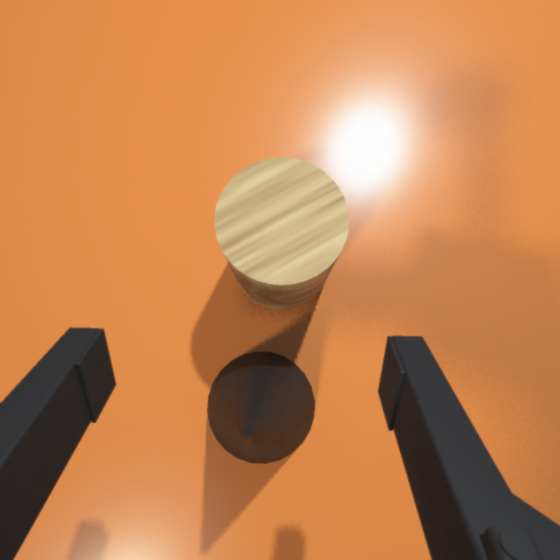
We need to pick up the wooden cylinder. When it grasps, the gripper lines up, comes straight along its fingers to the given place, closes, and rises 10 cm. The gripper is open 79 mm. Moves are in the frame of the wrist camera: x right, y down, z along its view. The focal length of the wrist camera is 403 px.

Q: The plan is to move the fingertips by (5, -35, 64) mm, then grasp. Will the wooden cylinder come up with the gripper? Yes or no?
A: Yes
